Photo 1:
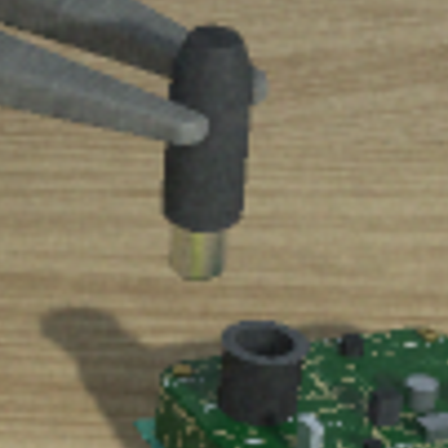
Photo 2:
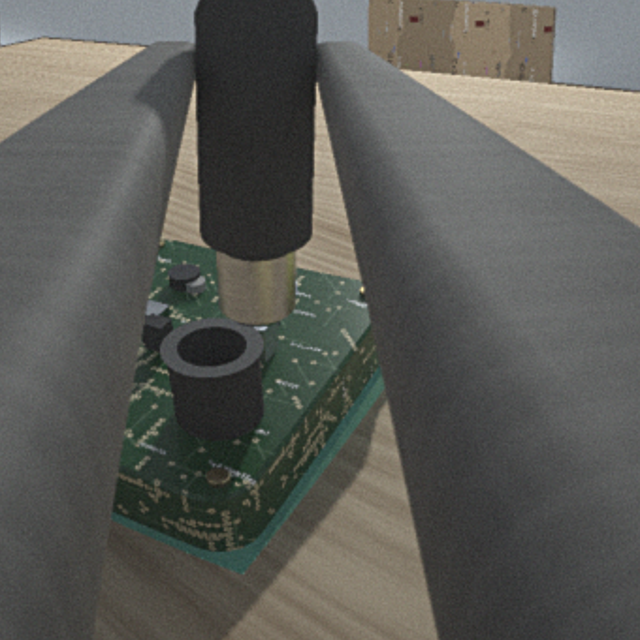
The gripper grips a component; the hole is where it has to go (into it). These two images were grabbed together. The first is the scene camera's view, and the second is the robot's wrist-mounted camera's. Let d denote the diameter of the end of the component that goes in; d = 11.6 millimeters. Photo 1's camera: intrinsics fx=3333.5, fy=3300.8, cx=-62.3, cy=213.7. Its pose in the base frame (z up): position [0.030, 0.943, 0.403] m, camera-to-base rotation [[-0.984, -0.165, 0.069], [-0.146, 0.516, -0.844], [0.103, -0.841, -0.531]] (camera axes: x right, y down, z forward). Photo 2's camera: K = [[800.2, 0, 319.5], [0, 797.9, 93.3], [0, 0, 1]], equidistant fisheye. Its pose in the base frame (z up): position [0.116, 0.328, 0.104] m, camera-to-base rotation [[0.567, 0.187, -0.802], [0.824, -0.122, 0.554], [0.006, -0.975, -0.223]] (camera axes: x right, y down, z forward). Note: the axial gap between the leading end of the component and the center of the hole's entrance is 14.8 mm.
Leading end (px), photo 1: (197, 271)
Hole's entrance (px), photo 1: (265, 342)
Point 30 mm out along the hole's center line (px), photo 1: (283, 211)
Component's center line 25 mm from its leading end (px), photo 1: (205, 162)
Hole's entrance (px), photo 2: (211, 346)
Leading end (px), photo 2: (257, 312)
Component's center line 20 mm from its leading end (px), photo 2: (256, 193)
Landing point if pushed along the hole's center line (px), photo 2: (263, 388)
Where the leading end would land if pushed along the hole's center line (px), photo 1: (189, 335)

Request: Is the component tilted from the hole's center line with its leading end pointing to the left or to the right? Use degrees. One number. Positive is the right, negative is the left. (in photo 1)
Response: 2

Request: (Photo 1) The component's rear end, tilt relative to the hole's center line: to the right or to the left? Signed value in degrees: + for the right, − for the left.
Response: -2

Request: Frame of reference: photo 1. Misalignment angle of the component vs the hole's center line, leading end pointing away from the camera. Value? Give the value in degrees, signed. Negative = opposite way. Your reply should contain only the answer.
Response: 2
